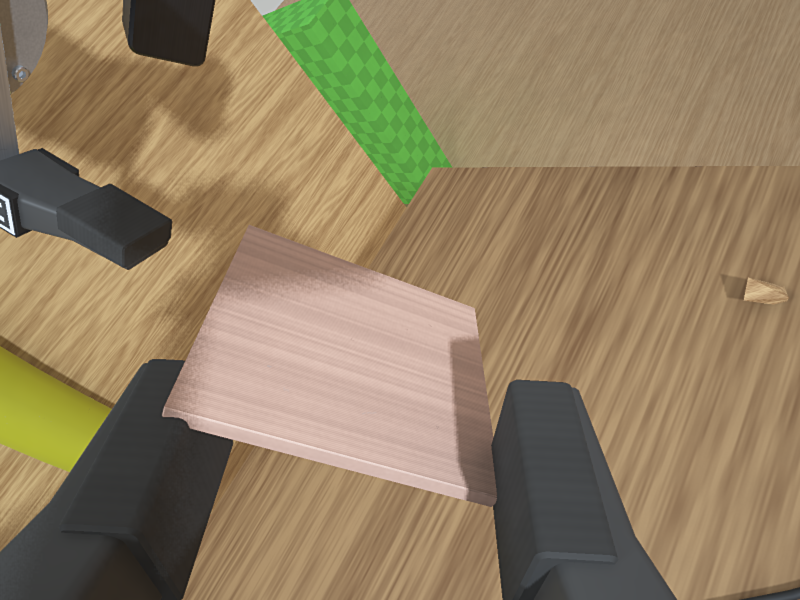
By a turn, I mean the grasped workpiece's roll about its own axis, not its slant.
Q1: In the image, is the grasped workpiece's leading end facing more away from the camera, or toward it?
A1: away
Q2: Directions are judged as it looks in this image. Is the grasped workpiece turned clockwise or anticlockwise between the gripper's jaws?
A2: clockwise
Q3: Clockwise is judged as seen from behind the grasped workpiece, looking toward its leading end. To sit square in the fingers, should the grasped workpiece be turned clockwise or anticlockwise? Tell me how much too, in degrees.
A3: anticlockwise, 21.8°
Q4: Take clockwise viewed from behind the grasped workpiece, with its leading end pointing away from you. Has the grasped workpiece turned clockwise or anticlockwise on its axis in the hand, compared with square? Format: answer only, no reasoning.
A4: clockwise
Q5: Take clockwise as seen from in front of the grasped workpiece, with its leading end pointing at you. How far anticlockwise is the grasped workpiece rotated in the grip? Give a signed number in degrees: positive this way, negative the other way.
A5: 21.8
